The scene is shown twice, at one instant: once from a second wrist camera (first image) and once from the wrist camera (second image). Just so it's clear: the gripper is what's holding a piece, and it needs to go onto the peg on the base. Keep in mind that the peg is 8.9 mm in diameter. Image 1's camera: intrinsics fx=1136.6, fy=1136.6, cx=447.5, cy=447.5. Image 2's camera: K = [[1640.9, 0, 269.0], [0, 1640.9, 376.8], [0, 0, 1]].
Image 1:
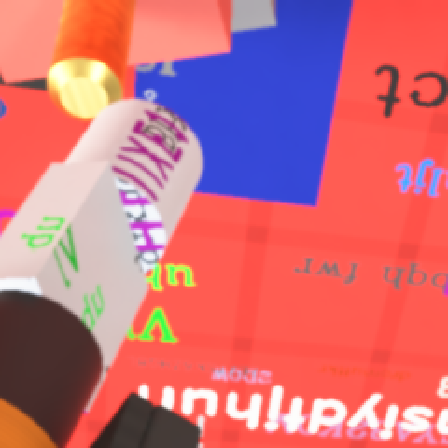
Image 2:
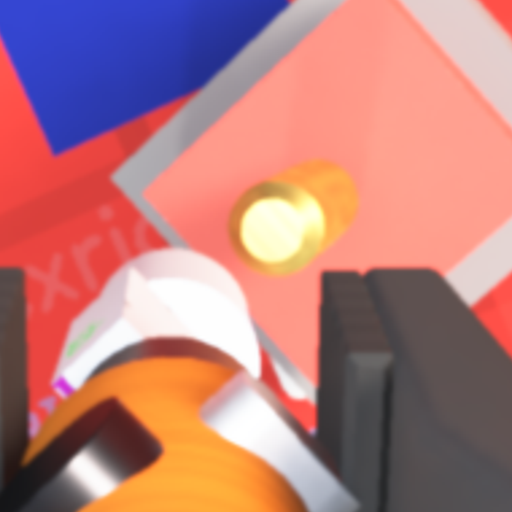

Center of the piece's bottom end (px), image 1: (146, 152)
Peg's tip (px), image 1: (84, 98)
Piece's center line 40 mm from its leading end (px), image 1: (22, 364)
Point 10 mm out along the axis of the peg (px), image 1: (75, 146)
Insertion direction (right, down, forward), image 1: [-0.10, -0.76, 0.64]
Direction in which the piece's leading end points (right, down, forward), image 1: [0.07, -0.66, 0.75]
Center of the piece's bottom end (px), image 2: (171, 324)
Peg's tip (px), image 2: (272, 230)
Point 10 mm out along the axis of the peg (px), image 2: (251, 244)
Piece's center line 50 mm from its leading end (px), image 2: (170, 493)
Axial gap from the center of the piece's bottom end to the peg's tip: 14.0 mm
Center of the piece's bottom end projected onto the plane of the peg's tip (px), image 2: (207, 299)
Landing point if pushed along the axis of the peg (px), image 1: (154, 83)
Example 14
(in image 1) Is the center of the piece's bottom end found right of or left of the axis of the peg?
Right
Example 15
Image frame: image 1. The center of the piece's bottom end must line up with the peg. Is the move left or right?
Left
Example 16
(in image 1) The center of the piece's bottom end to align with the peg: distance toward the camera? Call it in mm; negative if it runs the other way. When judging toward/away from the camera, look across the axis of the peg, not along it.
-4.2
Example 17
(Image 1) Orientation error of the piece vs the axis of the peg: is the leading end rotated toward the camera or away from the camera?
Away
